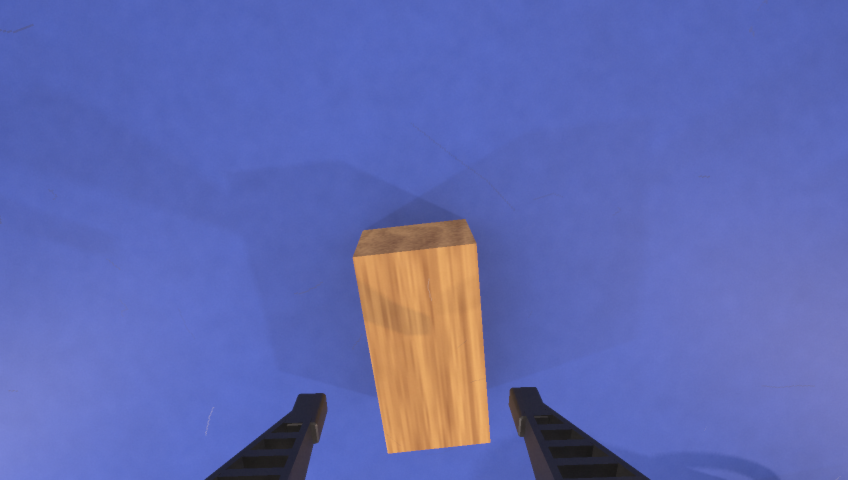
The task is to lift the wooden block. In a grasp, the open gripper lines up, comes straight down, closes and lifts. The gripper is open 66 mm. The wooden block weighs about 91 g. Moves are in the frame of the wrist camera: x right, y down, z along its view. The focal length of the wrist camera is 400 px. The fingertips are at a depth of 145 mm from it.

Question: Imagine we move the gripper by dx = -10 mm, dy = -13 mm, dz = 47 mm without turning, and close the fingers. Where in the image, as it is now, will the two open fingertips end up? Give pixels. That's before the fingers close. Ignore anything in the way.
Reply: (330, 334) and (468, 330)

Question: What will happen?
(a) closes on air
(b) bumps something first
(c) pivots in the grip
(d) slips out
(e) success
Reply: b
